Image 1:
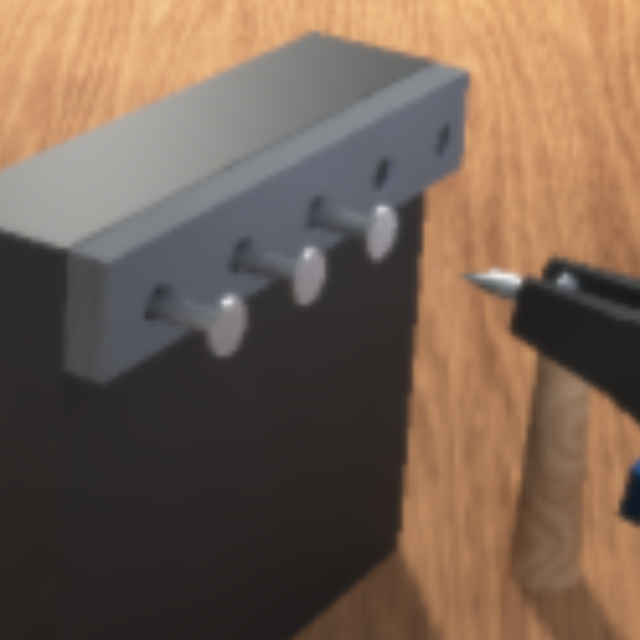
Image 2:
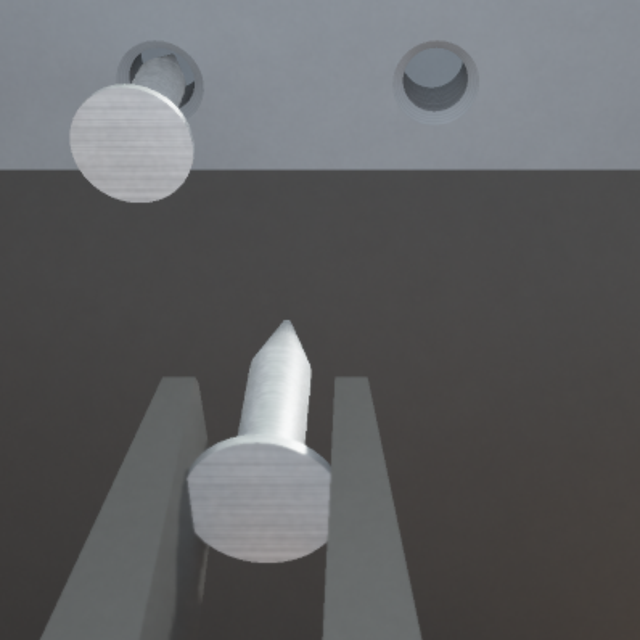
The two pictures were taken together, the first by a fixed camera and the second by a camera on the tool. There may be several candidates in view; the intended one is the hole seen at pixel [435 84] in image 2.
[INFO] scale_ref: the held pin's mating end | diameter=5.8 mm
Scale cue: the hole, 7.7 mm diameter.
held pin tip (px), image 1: (462, 275)
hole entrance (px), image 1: (384, 176)
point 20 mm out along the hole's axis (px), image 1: (454, 194)
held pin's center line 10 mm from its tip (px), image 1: (499, 284)
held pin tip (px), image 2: (287, 323)
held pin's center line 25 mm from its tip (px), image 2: (265, 485)
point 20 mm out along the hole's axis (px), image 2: (445, 154)
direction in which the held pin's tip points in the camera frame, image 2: [0.00, -0.58, 0.81]
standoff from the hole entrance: 32.1 mm
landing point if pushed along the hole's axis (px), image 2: (304, 184)
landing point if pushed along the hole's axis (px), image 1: (349, 243)
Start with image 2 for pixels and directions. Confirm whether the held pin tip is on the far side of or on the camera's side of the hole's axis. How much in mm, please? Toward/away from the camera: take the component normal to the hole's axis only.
far side, 13.1 mm
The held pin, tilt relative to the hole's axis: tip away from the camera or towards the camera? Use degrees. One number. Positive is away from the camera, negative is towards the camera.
1
